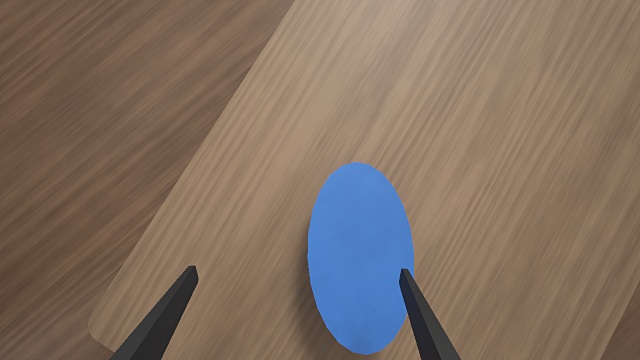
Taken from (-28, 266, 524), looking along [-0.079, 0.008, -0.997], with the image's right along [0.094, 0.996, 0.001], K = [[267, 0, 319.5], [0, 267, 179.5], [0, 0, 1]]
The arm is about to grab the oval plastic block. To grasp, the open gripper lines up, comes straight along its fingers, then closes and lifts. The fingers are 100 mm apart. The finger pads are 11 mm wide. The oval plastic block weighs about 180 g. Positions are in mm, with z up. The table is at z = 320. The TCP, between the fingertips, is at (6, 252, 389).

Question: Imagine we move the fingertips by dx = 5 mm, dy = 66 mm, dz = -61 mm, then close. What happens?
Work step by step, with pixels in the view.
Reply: Open fingertips: (328, 247) and (466, 249)
Their height above the table: 8 mm
Way in: a finger hits the oval plastic block at (328, 282).
Answer: A finger hits the oval plastic block on the way in.
